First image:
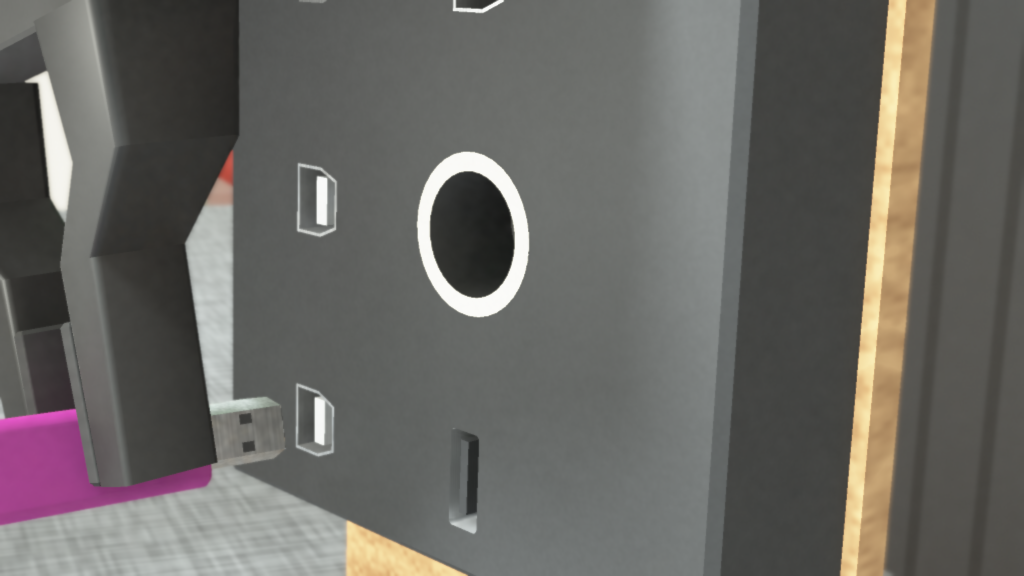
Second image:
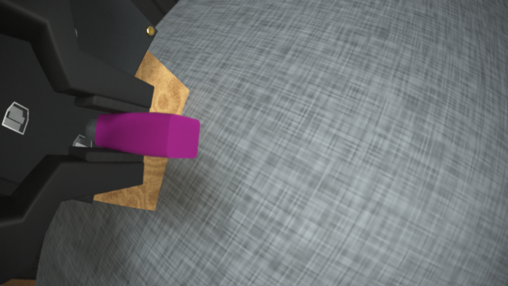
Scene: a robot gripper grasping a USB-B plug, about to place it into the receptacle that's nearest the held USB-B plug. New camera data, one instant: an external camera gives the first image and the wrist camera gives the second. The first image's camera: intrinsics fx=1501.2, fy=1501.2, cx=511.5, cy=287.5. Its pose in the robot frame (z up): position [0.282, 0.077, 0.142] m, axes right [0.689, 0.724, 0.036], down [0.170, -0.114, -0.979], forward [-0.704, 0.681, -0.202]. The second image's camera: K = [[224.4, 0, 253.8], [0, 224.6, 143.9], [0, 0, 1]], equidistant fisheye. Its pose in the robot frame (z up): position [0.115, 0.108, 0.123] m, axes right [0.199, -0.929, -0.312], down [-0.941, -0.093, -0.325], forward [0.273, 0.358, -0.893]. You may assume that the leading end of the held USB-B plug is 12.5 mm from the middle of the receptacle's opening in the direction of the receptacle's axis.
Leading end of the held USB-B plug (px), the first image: [268, 427]
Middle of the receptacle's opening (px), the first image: [314, 422]
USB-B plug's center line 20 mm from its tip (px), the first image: [130, 450]
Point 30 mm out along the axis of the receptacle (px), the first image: [120, 464]
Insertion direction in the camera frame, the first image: [0.72, -0.11, 0.68]
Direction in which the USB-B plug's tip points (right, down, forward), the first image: [0.72, -0.07, 0.69]
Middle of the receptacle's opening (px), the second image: [82, 147]
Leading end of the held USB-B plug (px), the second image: [94, 130]
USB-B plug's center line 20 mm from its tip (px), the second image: [122, 132]
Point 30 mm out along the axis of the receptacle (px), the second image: [121, 157]
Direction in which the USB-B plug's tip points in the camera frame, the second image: [-0.91, -0.08, 0.40]
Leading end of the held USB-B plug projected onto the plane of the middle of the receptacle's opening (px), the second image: [81, 128]
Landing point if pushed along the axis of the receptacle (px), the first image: [345, 411]

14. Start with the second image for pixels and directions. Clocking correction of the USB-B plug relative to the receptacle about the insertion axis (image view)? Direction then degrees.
CW 16 deg

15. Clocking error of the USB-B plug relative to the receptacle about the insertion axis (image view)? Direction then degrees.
CCW 16 deg

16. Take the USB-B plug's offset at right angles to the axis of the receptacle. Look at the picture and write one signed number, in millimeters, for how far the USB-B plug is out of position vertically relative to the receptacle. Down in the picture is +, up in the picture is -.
-7 mm

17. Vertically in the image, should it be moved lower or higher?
Lower

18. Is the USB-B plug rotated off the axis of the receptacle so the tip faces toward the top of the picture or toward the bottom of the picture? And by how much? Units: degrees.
1° down

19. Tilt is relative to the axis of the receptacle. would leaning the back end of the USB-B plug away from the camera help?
yes

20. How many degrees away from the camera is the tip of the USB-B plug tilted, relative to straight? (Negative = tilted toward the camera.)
2°

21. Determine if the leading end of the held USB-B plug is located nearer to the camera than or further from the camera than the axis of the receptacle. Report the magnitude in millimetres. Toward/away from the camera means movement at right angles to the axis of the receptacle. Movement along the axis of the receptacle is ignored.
2 mm nearer

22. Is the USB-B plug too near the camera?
Yes

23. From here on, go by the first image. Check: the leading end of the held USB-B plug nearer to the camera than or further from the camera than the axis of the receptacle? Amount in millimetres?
8 mm nearer
